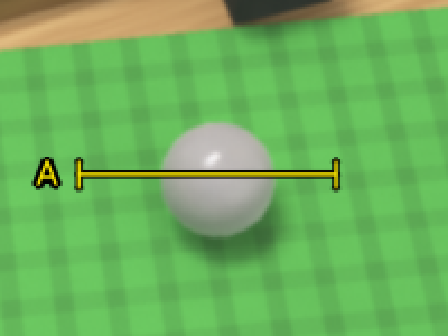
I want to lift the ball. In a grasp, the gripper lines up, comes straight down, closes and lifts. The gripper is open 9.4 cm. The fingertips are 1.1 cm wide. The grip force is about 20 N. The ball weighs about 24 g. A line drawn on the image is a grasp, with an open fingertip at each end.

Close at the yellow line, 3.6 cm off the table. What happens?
It slips out of the fingers as they lift.
